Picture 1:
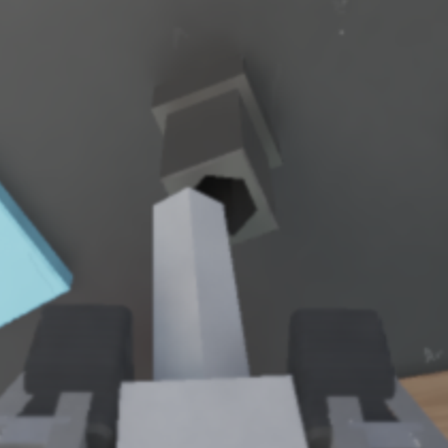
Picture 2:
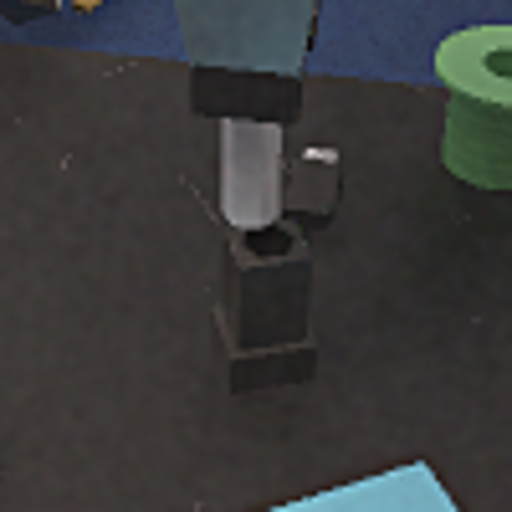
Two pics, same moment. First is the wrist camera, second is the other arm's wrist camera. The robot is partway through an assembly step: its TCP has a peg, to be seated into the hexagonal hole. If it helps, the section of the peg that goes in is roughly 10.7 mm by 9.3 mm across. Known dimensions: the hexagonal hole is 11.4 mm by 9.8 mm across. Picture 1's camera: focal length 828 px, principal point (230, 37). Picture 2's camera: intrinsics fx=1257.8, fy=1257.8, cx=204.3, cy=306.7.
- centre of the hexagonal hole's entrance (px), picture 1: (220, 205)
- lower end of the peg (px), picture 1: (187, 222)
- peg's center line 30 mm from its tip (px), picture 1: (199, 377)
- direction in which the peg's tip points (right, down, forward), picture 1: [-0.09, -0.31, 0.95]
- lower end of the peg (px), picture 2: (250, 214)
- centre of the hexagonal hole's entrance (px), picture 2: (267, 241)
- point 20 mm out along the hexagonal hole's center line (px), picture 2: (272, 158)
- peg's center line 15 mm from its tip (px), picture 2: (251, 146)
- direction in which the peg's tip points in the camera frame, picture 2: [0.01, 0.79, 0.61]
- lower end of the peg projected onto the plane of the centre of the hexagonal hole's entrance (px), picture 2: (249, 253)
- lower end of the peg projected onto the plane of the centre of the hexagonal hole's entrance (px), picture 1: (189, 186)

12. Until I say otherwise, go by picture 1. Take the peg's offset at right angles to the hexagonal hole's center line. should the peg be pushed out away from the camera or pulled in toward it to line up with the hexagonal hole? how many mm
pushed out away from the camera, 3.2 mm

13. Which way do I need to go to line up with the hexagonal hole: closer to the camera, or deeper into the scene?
Deeper into the scene.

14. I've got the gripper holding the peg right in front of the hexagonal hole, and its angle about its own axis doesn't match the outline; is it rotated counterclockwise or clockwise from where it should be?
It's rotated 23° clockwise from where it should be.

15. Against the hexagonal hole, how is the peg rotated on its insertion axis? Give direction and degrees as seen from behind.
Clockwise 23°

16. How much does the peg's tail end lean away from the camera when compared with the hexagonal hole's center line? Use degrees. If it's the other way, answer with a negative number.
-1

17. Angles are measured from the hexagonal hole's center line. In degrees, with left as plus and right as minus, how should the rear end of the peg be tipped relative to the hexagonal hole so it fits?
+3°

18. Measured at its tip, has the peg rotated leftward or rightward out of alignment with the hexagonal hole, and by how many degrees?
Leftward, 3°

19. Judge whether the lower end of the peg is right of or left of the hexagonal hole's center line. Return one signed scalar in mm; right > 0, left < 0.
-4.6

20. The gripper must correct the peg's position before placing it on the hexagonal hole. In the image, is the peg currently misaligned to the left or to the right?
To the left

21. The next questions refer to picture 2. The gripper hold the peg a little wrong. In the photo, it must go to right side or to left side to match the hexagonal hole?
Right side

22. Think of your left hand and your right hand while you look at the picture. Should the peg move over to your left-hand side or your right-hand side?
It should move over to the right-hand side.
